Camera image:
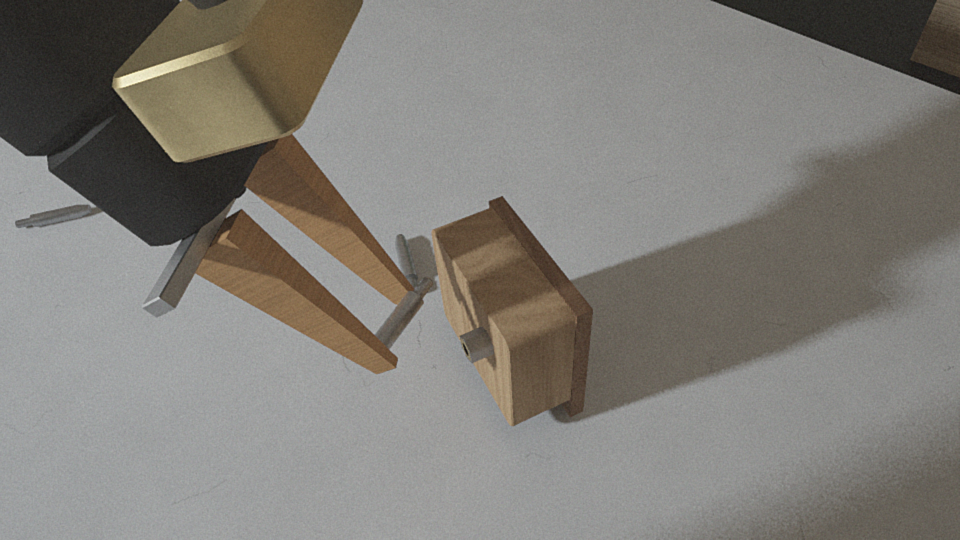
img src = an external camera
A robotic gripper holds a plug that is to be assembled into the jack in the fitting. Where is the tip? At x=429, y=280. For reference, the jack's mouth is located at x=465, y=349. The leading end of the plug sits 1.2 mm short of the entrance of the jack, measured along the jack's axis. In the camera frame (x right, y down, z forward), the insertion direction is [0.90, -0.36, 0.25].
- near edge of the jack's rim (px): x=467, y=349
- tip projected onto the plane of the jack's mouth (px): x=431, y=279
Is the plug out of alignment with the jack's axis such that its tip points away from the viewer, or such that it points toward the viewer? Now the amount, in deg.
away, 18°
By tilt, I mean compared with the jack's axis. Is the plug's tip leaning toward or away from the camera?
It's leaning away from the camera.
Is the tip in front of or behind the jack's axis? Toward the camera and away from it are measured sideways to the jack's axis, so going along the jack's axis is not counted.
behind
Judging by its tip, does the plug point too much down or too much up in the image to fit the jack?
up
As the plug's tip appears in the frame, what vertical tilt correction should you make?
Tip tilted down
